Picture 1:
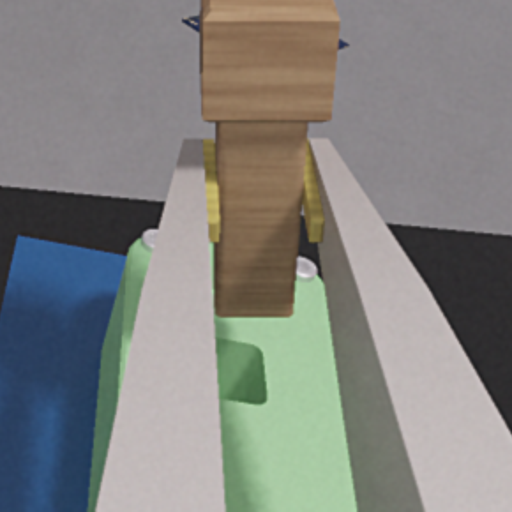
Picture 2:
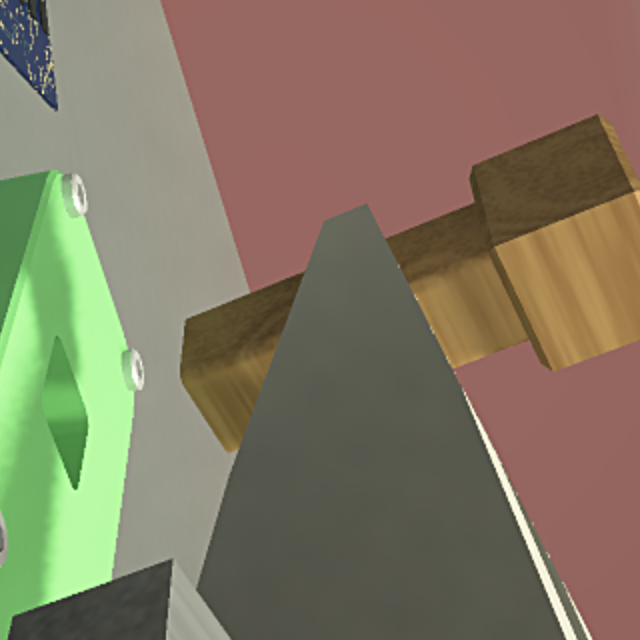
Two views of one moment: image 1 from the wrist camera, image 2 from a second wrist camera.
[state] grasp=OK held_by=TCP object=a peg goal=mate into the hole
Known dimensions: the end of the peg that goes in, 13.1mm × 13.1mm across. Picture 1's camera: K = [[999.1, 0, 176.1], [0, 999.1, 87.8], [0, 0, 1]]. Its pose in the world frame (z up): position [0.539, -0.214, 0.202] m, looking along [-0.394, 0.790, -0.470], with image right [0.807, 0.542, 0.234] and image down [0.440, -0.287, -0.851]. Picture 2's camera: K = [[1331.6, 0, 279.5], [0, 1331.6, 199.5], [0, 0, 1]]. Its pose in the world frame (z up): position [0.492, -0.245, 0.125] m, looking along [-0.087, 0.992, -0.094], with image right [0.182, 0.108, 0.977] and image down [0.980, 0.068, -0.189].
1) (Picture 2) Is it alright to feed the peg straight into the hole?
No. Tilt the peg's back end 10° down in the image and 9° away from the camera, pivoting on its tip. Then slide it straight in.
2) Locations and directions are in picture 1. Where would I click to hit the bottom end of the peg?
[251, 291]
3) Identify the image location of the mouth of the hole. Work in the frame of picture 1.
[225, 368]
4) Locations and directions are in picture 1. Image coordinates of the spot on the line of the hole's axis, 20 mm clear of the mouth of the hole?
[255, 282]
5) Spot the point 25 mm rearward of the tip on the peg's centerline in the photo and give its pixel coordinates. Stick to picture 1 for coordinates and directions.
[257, 168]
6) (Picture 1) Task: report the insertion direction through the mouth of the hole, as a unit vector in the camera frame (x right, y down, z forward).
[-0.23, 0.85, 0.47]
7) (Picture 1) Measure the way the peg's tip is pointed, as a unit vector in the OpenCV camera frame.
[0.00, 0.87, 0.49]
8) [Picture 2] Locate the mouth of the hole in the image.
[66, 412]
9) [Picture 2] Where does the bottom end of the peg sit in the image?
[207, 384]
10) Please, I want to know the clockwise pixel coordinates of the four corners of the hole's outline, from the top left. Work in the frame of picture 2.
[56, 328], [90, 420], [76, 498], [39, 402]
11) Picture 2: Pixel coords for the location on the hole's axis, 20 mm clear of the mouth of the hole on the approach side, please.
[225, 383]
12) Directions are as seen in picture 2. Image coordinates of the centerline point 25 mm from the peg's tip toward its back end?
[396, 311]
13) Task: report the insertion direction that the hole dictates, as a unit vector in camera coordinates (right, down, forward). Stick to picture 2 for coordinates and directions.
[-0.98, 0.19, 0.09]
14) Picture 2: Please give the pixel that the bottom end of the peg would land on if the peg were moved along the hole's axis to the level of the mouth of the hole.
[66, 410]
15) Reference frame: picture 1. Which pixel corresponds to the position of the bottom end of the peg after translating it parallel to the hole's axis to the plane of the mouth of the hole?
[224, 367]
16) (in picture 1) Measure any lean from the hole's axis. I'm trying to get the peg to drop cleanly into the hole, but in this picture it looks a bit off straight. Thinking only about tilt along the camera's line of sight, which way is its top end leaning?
Toward the camera
